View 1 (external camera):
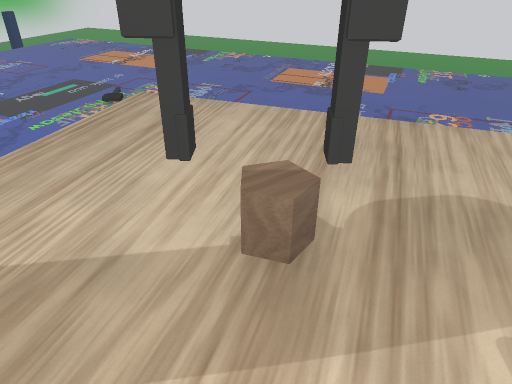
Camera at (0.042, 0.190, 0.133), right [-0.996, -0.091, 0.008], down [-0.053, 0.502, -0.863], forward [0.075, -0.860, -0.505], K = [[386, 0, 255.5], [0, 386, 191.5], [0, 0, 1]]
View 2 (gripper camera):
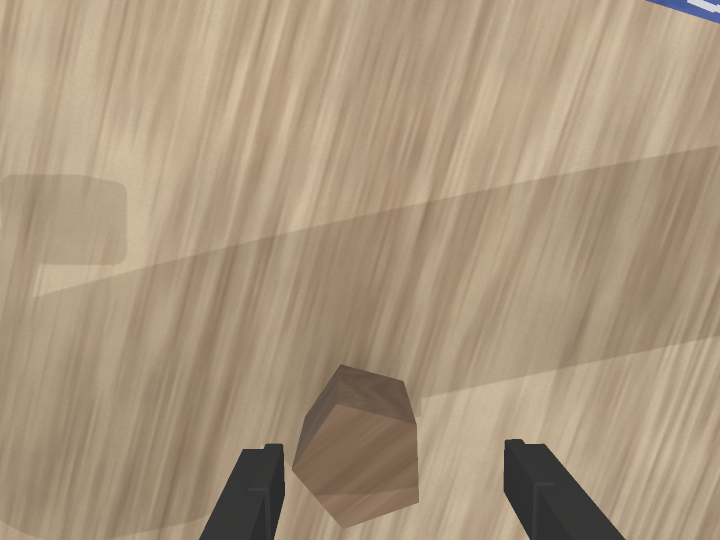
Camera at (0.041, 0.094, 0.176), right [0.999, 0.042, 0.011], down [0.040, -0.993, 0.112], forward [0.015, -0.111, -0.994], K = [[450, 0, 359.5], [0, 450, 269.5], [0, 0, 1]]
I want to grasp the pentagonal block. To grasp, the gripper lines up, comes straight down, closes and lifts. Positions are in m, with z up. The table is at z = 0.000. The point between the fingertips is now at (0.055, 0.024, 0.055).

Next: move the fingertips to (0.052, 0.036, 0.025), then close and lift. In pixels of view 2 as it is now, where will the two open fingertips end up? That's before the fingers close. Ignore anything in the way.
(288, 389) and (466, 386)

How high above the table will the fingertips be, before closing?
0.025 m

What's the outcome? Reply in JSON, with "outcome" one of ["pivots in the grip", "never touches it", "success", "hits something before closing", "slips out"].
{"outcome": "slips out"}

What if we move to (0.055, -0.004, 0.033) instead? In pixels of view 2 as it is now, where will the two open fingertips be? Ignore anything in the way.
(293, 510) and (475, 506)

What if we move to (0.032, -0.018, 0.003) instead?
(246, 493) and (398, 490)

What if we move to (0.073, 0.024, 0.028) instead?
(349, 427) and (529, 424)

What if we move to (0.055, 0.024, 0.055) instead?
(284, 468) and (502, 464)

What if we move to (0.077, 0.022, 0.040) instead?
(359, 451) and (554, 447)

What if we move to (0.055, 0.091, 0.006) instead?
(309, 230) and (474, 227)
